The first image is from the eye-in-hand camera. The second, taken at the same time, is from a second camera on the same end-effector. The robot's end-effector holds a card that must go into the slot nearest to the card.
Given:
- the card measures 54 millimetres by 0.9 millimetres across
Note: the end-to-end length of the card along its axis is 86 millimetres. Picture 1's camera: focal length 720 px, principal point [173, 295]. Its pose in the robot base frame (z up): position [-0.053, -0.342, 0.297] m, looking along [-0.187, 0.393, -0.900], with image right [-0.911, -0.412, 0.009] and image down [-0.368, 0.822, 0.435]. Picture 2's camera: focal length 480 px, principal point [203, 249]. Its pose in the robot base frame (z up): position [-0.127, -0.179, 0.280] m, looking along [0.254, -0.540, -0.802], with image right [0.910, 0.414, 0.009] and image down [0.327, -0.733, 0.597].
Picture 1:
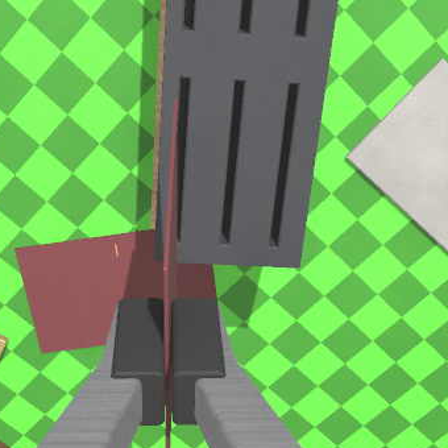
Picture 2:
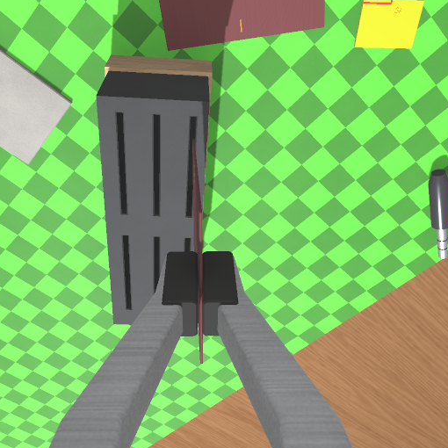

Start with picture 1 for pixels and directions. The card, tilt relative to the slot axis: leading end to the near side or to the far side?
Near side

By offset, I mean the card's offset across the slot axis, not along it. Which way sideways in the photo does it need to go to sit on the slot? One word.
right

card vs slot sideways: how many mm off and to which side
2 mm, left

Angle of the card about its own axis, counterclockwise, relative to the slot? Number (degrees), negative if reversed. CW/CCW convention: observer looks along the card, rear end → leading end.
3

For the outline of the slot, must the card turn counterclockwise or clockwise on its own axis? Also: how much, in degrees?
3° clockwise

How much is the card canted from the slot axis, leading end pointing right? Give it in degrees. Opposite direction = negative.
2

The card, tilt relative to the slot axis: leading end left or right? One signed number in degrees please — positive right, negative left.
2

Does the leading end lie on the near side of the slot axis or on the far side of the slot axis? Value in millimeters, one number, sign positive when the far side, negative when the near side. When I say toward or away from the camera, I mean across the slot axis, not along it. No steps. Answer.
-1

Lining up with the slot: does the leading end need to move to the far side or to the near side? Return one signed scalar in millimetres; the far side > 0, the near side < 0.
1
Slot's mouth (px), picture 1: [180, 164]
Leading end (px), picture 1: [175, 184]
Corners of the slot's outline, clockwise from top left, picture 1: [180, 78], [189, 78], [179, 242], [171, 242]
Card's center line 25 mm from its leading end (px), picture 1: [173, 226]
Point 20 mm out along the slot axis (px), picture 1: [181, 182]
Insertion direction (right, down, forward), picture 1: [-0.01, -0.44, 0.90]
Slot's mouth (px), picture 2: [191, 170]
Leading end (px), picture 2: [194, 196]
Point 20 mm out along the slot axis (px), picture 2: [190, 189]
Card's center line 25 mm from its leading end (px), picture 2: [195, 217]
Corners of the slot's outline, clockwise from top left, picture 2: [190, 116], [196, 117], [191, 216], [186, 216]
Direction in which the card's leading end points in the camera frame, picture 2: [-0.04, -0.45, 0.89]
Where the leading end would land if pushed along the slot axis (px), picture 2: [194, 171]
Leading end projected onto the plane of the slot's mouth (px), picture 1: [174, 162]

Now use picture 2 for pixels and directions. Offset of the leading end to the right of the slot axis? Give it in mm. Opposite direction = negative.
2
